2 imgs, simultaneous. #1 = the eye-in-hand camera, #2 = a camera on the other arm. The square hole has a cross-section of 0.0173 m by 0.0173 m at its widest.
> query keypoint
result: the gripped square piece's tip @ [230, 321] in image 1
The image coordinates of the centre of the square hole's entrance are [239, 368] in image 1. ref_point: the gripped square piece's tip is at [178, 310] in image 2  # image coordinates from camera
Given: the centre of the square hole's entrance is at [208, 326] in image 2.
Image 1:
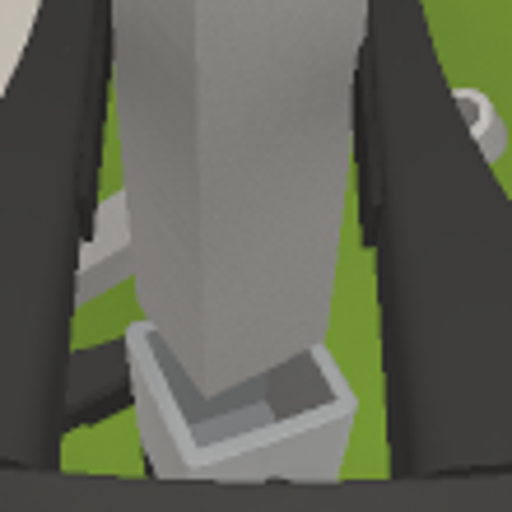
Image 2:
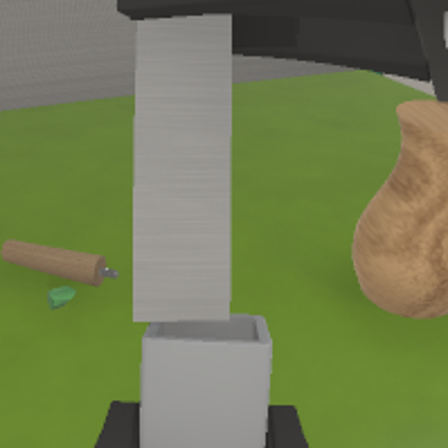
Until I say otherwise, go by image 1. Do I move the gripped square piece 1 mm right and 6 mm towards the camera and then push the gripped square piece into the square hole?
No. Swing the gripped square piece's back end 2° towards the camera, pivoting on its tip. Twist it 8° clockwise, as seen from its back end. Then make that move, and guide it straight in.

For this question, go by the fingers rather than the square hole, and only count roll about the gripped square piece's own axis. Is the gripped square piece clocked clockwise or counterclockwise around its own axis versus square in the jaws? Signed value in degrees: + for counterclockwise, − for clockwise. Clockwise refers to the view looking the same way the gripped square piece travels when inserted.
32

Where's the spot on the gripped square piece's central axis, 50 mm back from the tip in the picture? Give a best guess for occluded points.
[232, 76]

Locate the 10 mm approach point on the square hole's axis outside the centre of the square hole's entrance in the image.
[240, 335]

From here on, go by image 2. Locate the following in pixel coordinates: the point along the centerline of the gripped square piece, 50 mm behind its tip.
[180, 37]

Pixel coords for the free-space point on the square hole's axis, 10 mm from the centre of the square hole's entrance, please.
[211, 272]

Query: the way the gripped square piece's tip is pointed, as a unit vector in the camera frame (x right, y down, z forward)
[-0.01, 0.99, -0.11]

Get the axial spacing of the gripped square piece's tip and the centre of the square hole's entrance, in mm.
2 mm

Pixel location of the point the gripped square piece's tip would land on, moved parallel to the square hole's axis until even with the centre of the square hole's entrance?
[177, 322]

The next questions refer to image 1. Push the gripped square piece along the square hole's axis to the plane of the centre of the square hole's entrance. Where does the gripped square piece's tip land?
[229, 329]

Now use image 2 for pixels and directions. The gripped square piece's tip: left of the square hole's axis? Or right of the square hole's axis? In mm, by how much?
left, 6 mm

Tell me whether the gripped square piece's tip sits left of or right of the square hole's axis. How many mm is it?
left, 6 mm
